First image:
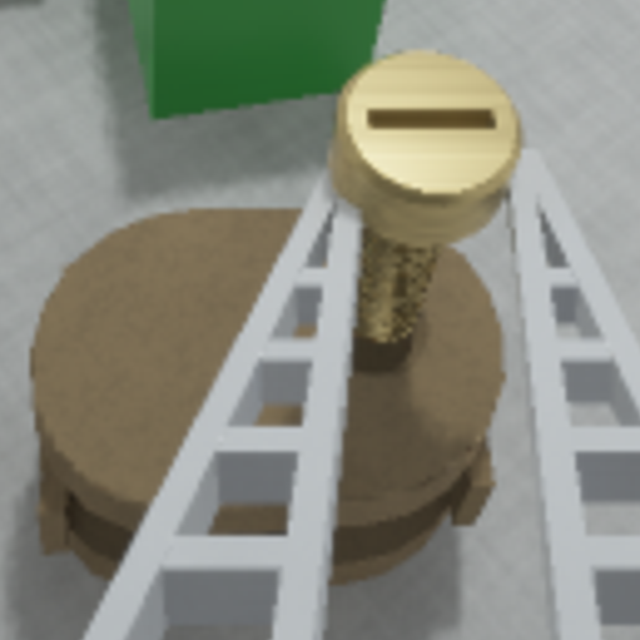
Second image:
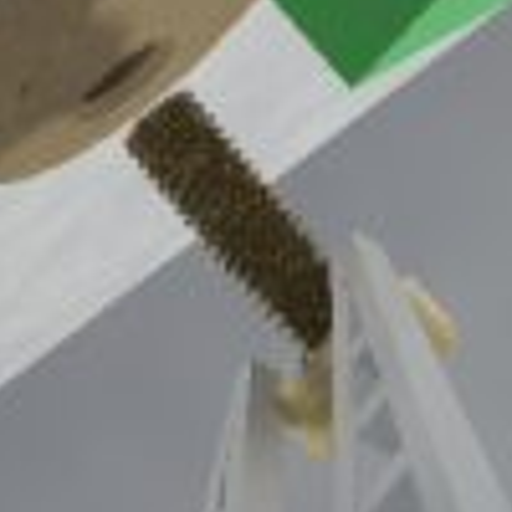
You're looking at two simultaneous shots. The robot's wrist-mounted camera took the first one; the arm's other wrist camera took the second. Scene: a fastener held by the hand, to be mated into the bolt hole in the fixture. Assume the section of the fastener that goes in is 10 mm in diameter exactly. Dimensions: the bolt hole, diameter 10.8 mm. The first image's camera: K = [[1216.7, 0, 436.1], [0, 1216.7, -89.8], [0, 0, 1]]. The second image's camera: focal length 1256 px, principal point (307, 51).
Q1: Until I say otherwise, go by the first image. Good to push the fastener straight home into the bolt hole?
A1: Yes. It's lined up and straight, so push it straight in.
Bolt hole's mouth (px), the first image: (373, 326)
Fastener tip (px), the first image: (379, 305)
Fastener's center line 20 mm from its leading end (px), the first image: (404, 215)
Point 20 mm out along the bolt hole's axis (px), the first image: (397, 241)
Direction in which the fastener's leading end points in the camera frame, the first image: [-0.17, 0.71, 0.68]
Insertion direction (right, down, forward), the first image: [-0.17, 0.71, 0.68]
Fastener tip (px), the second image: (156, 117)
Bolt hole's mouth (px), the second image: (126, 80)
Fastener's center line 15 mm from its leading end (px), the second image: (246, 225)
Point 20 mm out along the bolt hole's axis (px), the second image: (244, 224)
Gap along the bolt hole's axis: 5.2 mm
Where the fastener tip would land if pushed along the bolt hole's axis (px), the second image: (125, 80)
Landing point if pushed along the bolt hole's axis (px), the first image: (373, 326)
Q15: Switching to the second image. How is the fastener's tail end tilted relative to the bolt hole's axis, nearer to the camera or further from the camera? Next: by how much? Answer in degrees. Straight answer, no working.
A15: 0°
